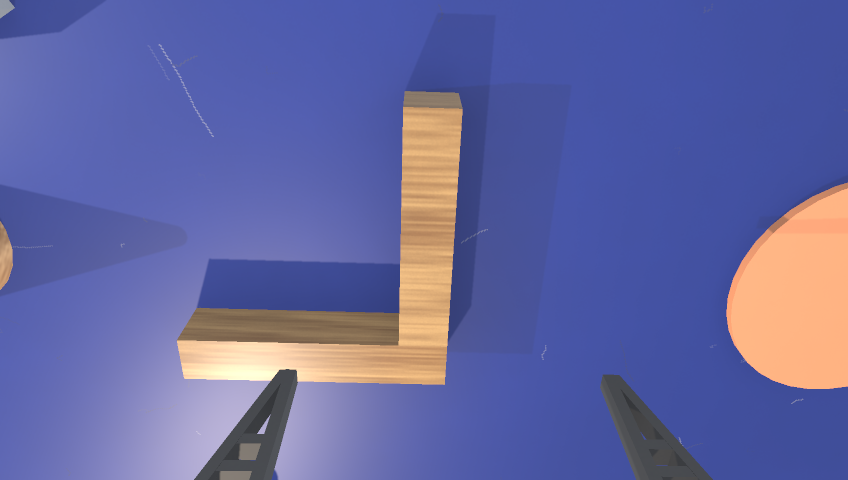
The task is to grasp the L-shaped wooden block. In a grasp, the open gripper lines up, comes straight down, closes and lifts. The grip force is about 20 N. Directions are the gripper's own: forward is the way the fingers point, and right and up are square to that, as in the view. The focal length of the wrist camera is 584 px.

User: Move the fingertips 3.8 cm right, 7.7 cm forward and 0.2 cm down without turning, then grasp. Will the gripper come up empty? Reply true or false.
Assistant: true

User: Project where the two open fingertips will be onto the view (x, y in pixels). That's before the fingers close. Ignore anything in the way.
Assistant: [435, 247] and [642, 251]

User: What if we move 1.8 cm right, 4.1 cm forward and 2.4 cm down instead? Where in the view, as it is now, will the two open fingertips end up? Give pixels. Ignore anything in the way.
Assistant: [378, 353] and [610, 357]

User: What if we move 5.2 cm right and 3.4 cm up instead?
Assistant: [508, 263] and [843, 270]
